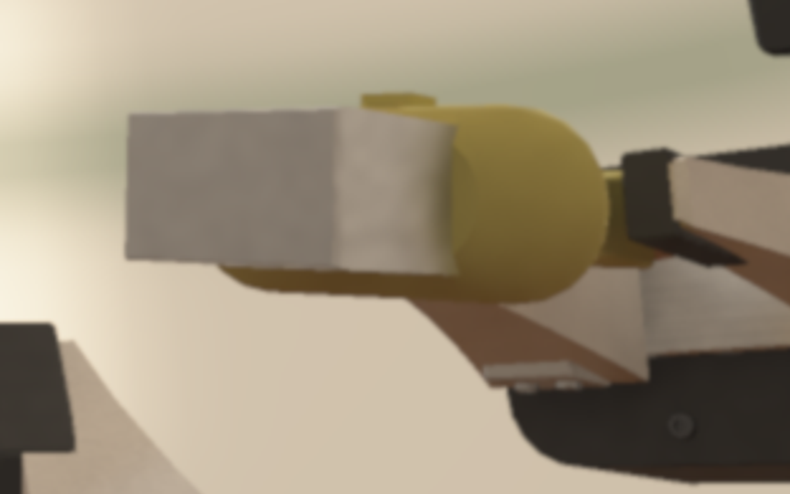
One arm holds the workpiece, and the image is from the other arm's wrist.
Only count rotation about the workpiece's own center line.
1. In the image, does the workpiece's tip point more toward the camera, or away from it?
toward
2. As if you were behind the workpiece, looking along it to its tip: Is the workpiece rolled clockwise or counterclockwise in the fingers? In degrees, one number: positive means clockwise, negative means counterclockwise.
-7.0
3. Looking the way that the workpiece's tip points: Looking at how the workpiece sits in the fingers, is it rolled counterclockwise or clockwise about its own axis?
counterclockwise
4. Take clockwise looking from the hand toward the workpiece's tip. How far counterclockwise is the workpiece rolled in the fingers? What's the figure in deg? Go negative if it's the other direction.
7.0
